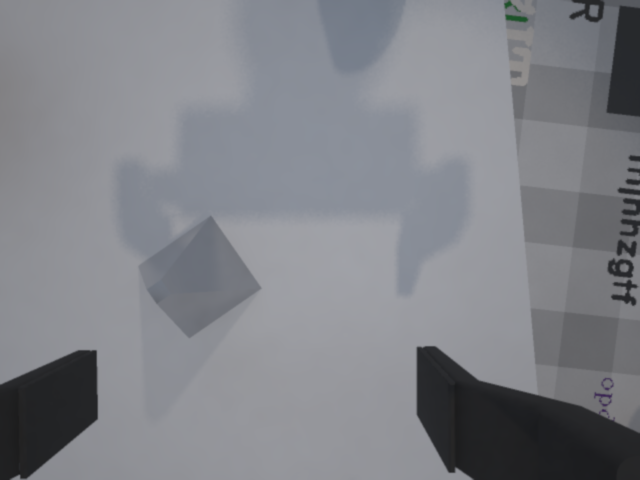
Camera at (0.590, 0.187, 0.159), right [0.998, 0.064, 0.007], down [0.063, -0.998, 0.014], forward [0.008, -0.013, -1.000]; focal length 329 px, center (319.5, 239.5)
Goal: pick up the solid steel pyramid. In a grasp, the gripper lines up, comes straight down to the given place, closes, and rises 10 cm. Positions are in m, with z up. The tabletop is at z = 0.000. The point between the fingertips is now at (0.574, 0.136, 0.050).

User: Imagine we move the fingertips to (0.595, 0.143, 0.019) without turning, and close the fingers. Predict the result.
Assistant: A finger hits the solid steel pyramid on the way in.

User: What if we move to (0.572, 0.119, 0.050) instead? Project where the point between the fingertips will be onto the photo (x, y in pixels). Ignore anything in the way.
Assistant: (249, 432)

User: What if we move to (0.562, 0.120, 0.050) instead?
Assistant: (219, 428)
